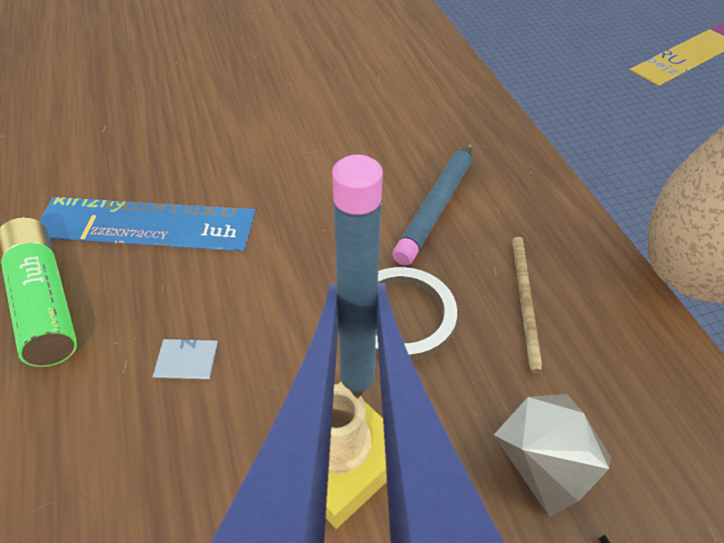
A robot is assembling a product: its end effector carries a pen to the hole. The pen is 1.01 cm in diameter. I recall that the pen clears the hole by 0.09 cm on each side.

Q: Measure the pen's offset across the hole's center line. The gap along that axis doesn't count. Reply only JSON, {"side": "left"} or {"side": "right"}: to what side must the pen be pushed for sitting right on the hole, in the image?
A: {"side": "left"}
